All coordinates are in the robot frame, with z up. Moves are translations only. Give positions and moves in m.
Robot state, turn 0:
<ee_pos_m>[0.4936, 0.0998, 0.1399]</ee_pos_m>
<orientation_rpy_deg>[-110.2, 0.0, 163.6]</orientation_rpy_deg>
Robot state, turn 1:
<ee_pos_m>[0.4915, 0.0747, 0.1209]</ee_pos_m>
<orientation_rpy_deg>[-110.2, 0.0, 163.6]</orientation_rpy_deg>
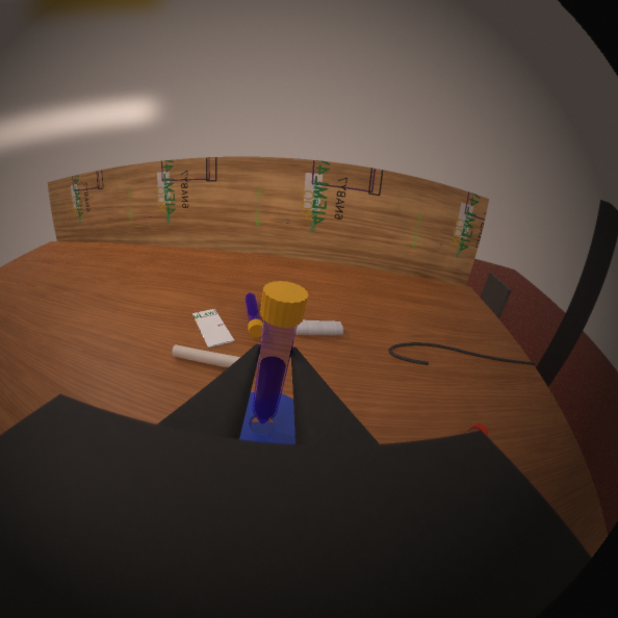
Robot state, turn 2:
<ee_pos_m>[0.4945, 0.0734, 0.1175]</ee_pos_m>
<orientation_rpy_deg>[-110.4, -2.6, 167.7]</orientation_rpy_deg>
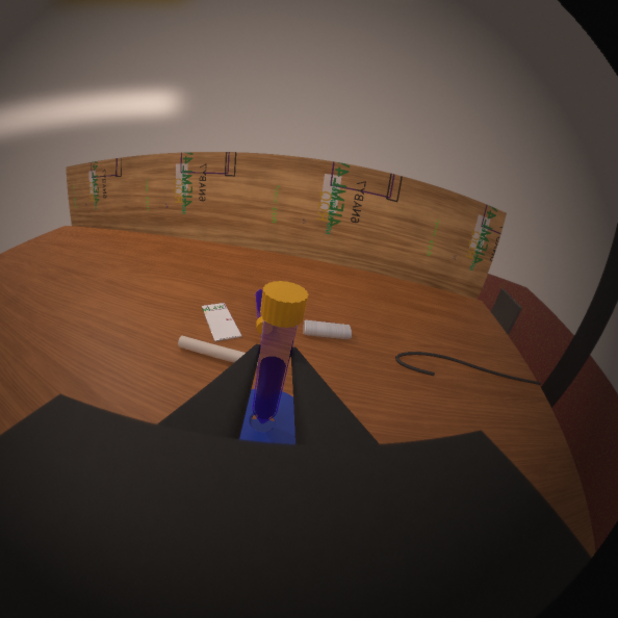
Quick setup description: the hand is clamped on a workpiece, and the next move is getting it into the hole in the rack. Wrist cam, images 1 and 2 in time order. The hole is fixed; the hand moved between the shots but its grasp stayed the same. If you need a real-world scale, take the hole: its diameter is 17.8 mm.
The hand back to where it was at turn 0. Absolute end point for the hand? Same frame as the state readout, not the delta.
[0.4936, 0.0998, 0.1399]
